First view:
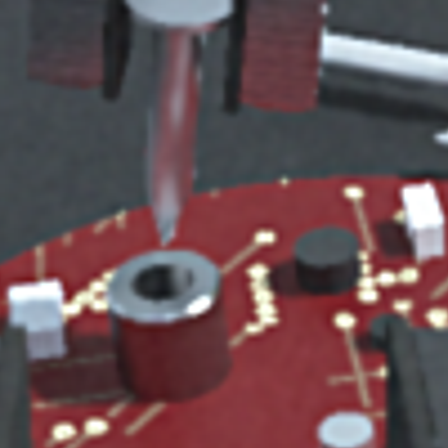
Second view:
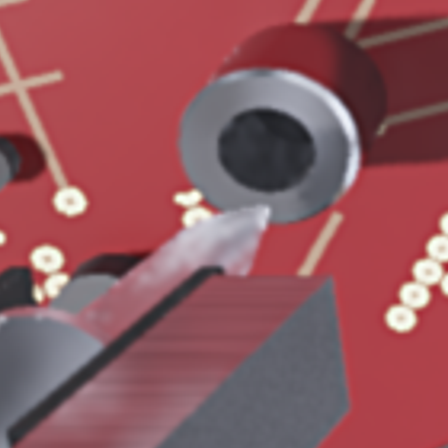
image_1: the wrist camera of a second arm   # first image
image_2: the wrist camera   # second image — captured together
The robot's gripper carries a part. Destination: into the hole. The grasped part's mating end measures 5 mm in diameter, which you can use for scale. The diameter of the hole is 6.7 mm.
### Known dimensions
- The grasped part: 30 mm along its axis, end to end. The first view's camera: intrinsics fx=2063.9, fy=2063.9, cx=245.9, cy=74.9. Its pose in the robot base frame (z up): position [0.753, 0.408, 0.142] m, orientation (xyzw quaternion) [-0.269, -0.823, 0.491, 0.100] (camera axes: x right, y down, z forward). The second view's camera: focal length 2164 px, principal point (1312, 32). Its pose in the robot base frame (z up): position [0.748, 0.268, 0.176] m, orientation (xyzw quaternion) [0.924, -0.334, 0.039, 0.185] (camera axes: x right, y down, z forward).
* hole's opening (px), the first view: (162, 282)
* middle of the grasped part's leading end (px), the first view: (165, 242)
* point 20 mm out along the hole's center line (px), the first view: (138, 118)
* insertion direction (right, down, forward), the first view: [0.10, 0.86, 0.50]
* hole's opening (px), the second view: (266, 150)
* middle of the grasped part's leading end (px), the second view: (264, 210)
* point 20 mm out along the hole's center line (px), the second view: (188, 264)
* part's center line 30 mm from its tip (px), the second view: (40, 399)
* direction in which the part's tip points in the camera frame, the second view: [-0.02, -0.29, 0.96]
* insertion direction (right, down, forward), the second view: [-0.20, -0.32, 0.93]
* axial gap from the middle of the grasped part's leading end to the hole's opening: 2.4 mm
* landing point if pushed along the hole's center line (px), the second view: (272, 197)
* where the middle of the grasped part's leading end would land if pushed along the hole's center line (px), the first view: (168, 261)
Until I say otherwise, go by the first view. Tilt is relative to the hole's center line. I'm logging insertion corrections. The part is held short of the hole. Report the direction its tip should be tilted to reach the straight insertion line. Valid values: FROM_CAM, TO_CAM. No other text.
TO_CAM
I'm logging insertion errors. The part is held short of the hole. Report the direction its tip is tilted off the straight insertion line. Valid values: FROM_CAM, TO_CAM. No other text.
FROM_CAM
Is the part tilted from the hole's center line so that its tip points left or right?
left
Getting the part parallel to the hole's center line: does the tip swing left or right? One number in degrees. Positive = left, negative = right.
-9
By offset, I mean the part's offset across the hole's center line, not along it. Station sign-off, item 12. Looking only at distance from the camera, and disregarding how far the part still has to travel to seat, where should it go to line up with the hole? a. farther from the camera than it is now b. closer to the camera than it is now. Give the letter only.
b
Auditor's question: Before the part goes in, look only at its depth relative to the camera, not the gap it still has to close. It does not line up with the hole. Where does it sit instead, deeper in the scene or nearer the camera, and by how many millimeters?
Deeper in the scene, 3.6 mm
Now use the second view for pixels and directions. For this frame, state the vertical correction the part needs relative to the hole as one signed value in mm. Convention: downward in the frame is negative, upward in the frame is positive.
+3.7 mm
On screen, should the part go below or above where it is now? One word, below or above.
above
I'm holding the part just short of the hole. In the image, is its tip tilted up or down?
Down
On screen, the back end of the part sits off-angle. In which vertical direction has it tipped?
Up
